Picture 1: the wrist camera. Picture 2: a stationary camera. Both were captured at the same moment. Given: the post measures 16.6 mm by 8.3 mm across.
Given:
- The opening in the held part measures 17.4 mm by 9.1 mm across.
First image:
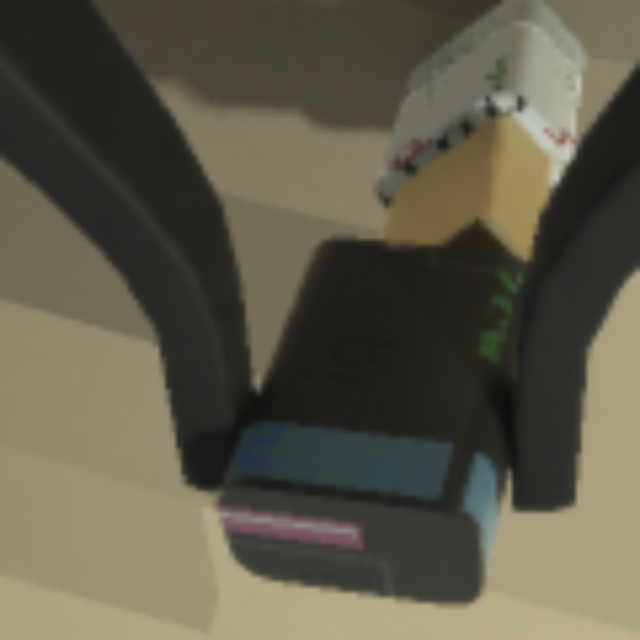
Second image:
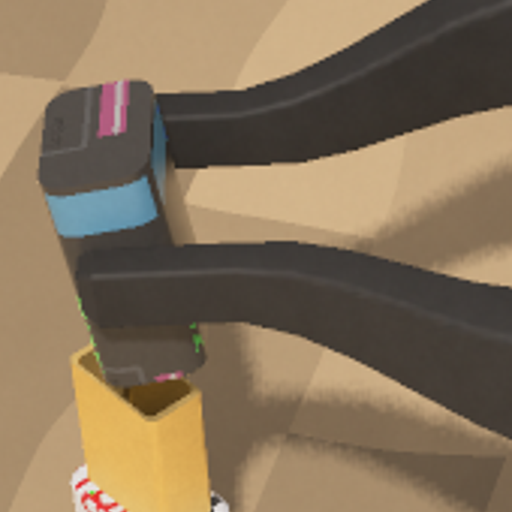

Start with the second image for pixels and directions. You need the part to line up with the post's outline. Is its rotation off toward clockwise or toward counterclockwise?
It's off toward clockwise.

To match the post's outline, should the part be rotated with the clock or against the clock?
against

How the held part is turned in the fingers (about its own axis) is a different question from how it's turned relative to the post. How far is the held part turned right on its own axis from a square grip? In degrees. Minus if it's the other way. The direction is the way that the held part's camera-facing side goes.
3
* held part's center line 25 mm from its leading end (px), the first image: (361, 510)
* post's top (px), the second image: (134, 375)
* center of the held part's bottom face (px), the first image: (427, 294)

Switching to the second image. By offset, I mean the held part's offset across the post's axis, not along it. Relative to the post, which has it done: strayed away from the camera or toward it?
away

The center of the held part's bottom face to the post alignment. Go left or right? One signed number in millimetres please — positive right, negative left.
-3.4

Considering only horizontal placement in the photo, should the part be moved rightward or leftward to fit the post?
It should be moved leftward.
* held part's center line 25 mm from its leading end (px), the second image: (104, 159)

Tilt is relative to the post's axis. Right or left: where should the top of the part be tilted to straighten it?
right

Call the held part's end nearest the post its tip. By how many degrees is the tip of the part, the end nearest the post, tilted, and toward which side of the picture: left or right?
8° to the right
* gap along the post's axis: 6.0 mm

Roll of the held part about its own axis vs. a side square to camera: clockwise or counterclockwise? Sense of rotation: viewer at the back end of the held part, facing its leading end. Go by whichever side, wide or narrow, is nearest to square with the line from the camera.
clockwise
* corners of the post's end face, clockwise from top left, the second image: (66, 358), (118, 327), (204, 392), (151, 425)
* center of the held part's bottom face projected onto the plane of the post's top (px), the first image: (435, 257)
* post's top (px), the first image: (449, 286)
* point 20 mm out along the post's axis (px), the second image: (118, 250)
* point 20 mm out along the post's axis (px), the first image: (422, 420)
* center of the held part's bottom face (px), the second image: (157, 330)
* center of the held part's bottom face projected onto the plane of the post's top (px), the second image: (161, 367)

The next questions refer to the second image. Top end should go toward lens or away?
toward

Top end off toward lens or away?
away

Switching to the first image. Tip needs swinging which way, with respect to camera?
Away from the camera.

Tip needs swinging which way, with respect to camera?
Away from the camera.
